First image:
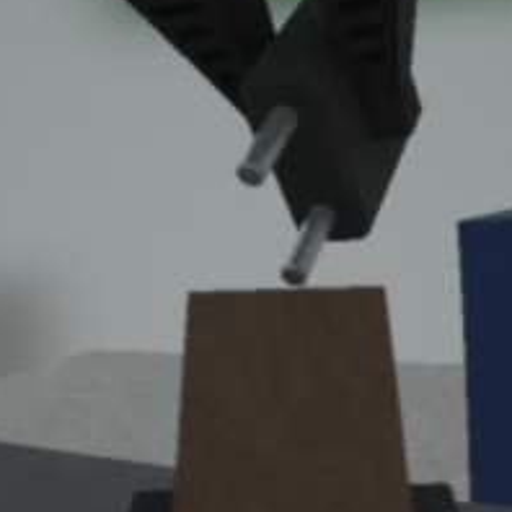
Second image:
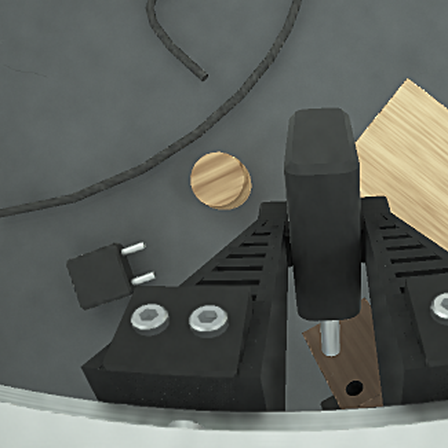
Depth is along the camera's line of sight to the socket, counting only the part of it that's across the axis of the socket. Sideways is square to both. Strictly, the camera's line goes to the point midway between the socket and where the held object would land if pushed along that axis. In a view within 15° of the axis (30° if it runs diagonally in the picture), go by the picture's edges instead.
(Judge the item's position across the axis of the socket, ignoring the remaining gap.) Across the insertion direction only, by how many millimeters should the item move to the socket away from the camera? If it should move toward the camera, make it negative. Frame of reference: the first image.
+4.3 mm
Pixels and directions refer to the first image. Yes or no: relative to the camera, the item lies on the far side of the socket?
No
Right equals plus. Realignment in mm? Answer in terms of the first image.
-3.5 mm
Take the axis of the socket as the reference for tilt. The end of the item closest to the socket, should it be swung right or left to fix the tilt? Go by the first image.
It should be swung right.
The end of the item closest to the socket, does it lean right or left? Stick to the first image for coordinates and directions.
It leans left.
